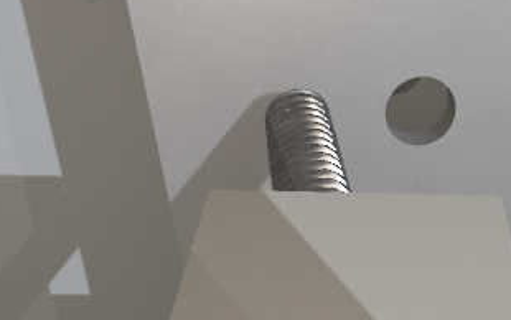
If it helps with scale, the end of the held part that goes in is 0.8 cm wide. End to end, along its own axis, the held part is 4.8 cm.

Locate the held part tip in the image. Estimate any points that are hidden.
(296, 115)
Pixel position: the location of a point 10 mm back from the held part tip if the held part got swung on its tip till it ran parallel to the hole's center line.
(303, 157)
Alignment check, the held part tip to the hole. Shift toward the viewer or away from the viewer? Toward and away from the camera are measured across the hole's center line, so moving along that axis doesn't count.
Away
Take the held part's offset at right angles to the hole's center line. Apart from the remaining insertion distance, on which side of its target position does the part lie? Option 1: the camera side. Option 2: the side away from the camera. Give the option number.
1
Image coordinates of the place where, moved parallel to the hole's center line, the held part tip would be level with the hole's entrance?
(295, 103)
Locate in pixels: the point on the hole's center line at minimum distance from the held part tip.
(427, 123)
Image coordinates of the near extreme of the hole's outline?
(409, 79)
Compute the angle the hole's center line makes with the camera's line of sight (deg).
28.6
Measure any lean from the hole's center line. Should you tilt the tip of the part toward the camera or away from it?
away
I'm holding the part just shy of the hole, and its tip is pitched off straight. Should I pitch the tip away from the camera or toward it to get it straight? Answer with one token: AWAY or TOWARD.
AWAY
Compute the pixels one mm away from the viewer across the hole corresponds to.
7.1
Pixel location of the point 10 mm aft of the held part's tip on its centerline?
(307, 171)
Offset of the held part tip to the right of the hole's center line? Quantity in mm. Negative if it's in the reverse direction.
-15
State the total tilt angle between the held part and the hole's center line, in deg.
10.8
